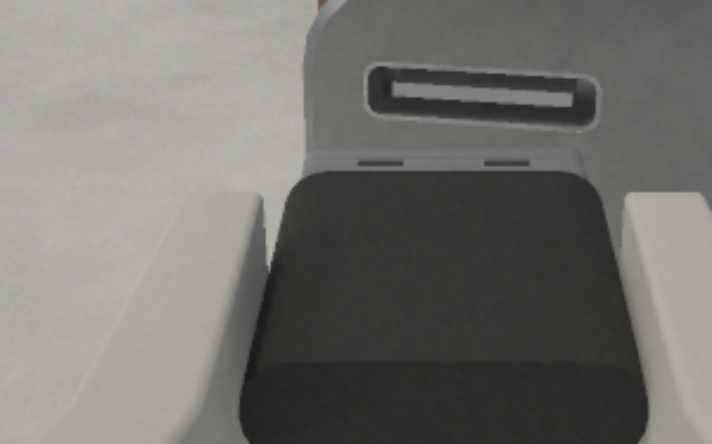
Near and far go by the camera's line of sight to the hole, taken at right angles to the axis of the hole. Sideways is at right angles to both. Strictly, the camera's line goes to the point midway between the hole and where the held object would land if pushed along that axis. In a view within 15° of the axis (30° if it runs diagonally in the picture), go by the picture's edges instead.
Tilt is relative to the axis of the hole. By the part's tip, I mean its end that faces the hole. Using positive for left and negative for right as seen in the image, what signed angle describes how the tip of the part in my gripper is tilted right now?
10°
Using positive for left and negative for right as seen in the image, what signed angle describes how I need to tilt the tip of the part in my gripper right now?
-10°
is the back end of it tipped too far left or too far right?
right
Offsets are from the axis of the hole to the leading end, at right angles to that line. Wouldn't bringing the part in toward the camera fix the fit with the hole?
No
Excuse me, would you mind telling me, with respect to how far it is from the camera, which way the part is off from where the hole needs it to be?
Too near the camera
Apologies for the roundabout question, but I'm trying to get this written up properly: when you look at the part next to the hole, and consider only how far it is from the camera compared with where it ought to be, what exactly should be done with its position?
Move it farther from the camera
